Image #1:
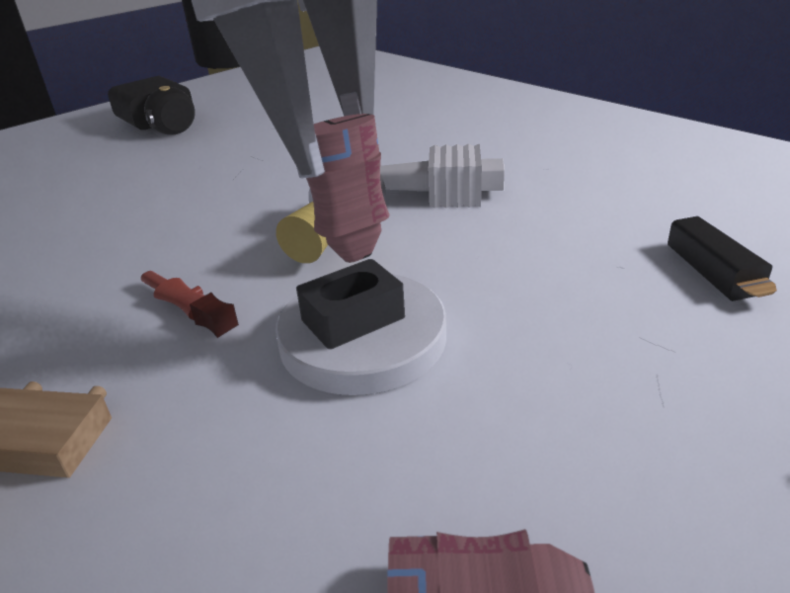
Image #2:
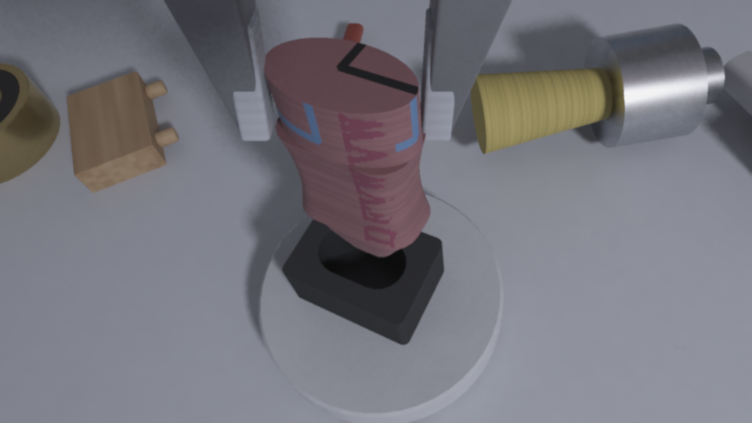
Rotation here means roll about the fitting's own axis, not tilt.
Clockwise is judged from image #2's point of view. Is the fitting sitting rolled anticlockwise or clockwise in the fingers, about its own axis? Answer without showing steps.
clockwise
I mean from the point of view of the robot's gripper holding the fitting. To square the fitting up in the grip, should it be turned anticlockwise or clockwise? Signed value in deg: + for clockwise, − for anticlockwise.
-31
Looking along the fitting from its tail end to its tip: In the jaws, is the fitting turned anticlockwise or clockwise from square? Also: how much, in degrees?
31° clockwise
